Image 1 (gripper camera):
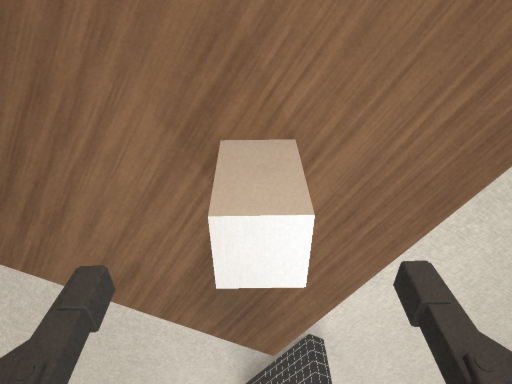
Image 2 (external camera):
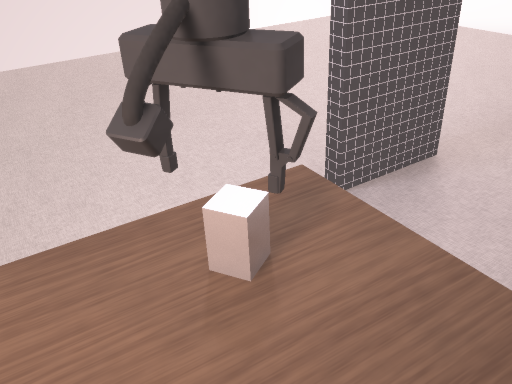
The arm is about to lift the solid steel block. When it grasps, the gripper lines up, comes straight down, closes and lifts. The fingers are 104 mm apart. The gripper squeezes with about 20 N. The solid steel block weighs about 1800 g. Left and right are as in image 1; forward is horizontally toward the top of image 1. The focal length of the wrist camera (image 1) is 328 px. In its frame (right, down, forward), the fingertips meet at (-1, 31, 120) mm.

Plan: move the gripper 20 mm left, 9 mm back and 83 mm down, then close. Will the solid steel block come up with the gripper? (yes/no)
no
